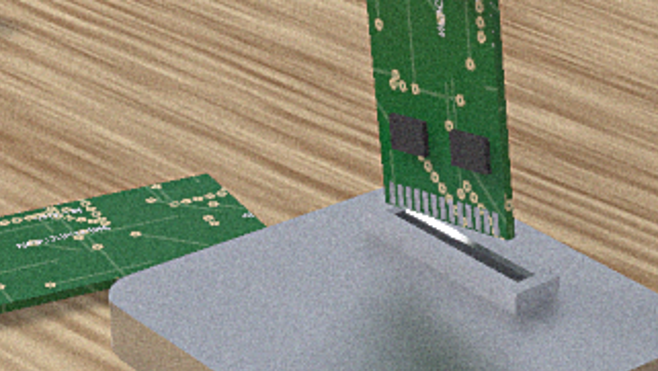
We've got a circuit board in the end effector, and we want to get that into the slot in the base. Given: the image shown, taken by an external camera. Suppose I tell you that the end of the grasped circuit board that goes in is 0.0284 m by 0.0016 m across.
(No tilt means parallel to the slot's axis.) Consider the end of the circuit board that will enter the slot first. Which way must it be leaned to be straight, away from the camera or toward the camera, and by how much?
Away from the camera, 7°
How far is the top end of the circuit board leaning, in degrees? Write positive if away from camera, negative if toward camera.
+7°
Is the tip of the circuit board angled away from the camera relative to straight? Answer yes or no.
no
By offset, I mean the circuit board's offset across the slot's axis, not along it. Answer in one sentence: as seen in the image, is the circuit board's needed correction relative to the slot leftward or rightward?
Its needed correction is rightward.
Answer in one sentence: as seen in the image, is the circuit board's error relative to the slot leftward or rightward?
Its error is leftward.
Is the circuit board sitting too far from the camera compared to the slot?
No
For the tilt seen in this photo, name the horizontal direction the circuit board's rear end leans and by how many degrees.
Left, 6°
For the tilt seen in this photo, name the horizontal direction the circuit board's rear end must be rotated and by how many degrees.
Right, 6°
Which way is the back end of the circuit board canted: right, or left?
It's canted left.
